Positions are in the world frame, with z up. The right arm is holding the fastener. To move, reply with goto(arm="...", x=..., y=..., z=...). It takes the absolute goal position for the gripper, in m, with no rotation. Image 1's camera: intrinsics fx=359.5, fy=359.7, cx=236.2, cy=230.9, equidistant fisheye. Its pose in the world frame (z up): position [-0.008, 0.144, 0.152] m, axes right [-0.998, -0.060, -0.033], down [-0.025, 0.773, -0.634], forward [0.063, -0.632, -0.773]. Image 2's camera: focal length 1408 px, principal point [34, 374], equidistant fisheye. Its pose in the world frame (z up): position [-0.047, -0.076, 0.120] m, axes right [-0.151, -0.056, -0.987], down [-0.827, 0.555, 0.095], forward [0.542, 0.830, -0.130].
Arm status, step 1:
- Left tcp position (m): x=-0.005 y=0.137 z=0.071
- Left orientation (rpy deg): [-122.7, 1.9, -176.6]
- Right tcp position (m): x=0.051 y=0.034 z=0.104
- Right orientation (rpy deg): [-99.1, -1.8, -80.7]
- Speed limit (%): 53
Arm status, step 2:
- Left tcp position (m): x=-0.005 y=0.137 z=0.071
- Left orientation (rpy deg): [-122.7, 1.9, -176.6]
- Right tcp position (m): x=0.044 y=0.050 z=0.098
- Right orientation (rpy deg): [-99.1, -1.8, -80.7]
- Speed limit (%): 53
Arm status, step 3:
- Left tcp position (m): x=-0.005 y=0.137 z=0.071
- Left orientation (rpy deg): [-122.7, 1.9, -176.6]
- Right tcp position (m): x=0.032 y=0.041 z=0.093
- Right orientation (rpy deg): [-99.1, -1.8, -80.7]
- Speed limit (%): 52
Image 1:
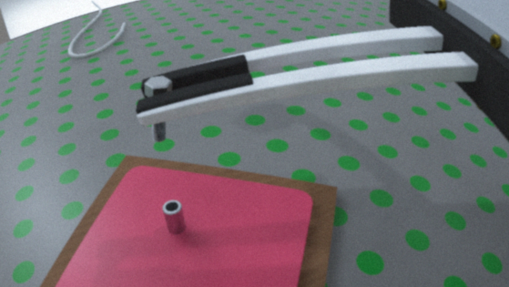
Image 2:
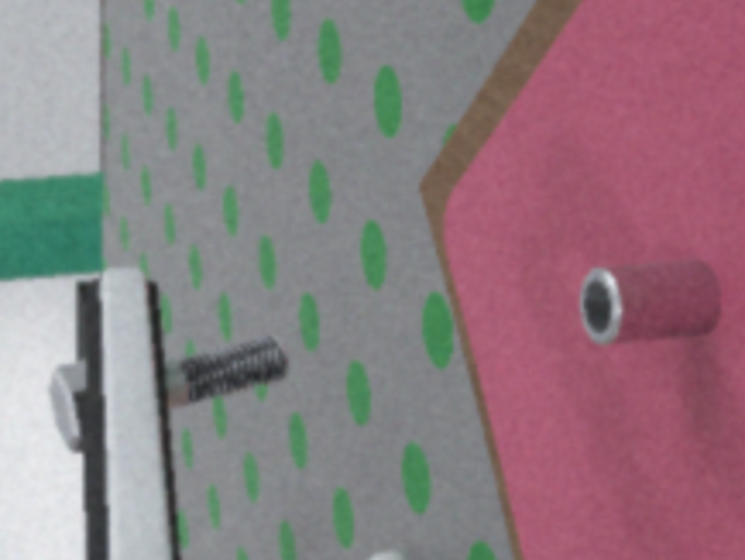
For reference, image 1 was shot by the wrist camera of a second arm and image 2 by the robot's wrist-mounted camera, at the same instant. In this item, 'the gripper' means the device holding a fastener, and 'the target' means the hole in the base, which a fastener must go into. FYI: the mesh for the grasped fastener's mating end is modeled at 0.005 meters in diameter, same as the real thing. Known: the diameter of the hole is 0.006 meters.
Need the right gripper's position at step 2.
x=0.044 y=0.050 z=0.098

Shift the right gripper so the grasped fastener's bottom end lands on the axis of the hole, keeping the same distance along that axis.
goto(arm="right", x=0.034, y=0.039, z=0.093)

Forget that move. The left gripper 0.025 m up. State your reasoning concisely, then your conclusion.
Now at x=-0.005 y=0.137 z=0.071
Move by x=0.000 y=0.000 z=0.025
x: -0.005 + 0.000 = -0.005
y: 0.137 + 0.000 = 0.137
z: 0.071 + 0.025 = 0.096
=> goto(arm="left", x=-0.005, y=0.137, z=0.096)
